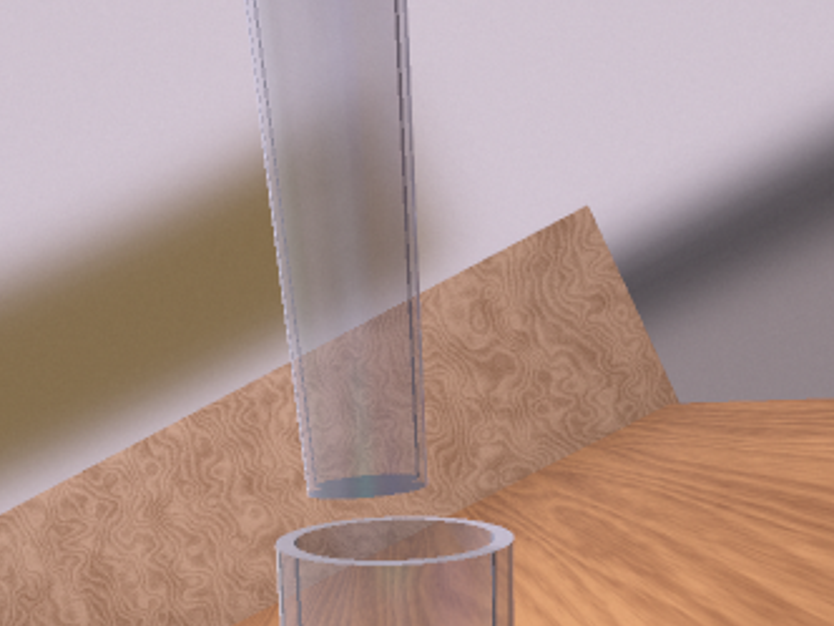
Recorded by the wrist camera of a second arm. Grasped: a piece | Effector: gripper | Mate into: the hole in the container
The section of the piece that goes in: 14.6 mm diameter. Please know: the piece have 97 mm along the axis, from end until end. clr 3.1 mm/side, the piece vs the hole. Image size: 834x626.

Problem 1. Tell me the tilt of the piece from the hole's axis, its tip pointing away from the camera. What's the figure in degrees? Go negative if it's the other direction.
-1

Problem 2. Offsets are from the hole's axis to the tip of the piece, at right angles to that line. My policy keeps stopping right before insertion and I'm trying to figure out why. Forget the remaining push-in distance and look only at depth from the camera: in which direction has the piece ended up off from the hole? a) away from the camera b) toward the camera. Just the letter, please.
b

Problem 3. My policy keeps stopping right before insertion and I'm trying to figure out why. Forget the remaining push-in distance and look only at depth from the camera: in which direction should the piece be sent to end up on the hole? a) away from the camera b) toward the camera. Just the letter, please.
a

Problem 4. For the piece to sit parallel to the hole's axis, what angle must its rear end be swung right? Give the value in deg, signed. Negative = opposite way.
+3

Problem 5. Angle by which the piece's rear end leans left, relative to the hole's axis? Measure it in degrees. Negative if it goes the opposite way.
+3

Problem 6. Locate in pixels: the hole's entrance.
[394, 537]

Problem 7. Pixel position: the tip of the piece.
[367, 489]

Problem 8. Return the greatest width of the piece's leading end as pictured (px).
120 px

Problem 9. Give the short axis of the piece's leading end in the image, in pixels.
16 px

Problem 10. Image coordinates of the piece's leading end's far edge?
[368, 482]

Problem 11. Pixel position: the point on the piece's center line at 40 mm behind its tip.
[329, 44]

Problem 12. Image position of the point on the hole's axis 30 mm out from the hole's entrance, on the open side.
[385, 235]

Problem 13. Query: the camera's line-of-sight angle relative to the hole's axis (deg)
78 deg

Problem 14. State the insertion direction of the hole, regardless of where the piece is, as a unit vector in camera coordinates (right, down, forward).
[0.03, 0.98, 0.20]

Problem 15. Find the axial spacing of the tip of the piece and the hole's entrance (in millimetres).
5.9 mm

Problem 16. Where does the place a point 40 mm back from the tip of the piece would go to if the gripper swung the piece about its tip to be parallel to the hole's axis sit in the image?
[351, 40]

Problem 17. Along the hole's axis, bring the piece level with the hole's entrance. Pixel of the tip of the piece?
[369, 548]
